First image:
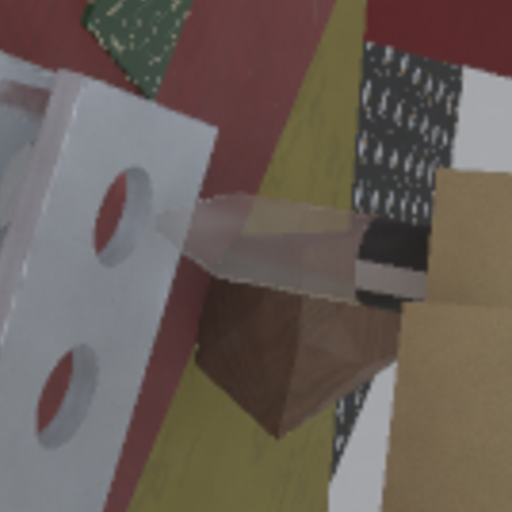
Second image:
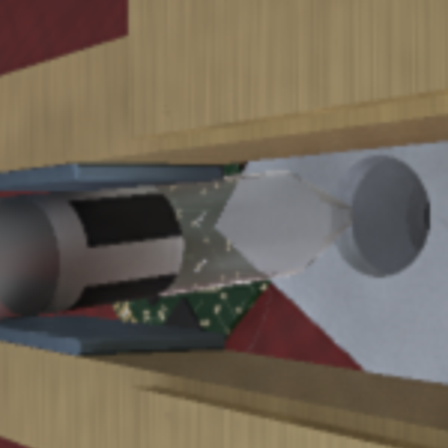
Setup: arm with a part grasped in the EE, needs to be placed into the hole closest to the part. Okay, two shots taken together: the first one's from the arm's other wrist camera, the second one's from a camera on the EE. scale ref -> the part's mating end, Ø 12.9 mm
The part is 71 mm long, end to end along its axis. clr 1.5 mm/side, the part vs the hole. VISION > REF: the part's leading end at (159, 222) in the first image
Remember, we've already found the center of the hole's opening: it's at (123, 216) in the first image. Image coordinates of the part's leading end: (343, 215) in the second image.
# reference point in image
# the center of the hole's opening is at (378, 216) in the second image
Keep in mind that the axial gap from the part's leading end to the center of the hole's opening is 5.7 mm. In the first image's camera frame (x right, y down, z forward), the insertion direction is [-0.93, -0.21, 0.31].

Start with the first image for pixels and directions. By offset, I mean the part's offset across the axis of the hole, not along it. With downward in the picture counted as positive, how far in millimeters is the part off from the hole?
-0.6 mm
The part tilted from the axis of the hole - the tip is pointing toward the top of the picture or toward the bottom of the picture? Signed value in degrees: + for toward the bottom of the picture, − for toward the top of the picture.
5
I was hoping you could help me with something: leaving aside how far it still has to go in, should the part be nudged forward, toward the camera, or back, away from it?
forward
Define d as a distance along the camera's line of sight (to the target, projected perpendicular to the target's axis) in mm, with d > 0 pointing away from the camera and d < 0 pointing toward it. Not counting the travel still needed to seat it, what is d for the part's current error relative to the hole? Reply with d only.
1.0
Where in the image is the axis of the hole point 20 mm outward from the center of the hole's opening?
(239, 249)
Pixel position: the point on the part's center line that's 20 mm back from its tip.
(278, 244)
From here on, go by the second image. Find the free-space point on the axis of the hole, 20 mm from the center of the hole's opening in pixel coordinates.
(277, 216)
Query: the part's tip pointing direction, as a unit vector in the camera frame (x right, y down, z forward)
[0.78, -0.09, 0.62]
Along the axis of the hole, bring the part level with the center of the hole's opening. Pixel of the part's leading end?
(371, 215)
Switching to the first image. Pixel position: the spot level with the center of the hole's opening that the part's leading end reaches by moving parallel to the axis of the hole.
(128, 213)
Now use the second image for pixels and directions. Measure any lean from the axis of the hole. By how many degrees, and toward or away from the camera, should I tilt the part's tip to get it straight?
2 degrees, away from the camera.
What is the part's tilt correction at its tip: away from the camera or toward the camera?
The tip needs 2° away from the camera.
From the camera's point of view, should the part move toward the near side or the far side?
Toward the near side.
